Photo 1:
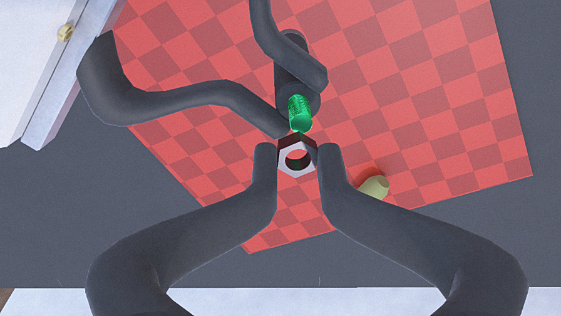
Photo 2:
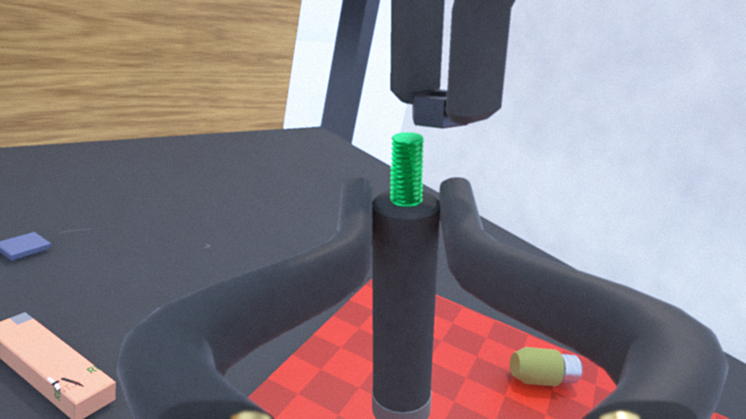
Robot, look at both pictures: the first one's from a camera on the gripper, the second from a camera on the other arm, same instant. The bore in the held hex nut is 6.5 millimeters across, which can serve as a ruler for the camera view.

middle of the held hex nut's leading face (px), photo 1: x=295, y=148
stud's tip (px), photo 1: x=301, y=124
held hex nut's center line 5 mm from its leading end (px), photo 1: x=298, y=159
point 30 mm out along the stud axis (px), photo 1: x=311, y=195
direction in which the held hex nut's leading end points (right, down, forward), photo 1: [-0.10, -0.56, 0.82]
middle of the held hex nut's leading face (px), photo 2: x=439, y=122
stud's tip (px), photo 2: x=407, y=136
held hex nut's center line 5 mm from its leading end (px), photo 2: x=440, y=94
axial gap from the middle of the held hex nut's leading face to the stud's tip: 1.9 mm
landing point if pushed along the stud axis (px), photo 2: x=439, y=132
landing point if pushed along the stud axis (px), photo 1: x=295, y=145

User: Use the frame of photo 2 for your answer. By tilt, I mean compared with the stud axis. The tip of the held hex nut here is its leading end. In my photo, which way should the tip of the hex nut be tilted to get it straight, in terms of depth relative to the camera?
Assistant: Away from the camera

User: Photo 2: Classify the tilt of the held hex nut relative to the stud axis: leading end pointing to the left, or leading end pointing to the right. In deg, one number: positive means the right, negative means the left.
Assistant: 1

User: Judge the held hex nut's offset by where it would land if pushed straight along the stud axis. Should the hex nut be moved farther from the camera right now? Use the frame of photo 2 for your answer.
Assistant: No

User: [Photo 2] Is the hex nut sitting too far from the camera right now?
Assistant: Yes
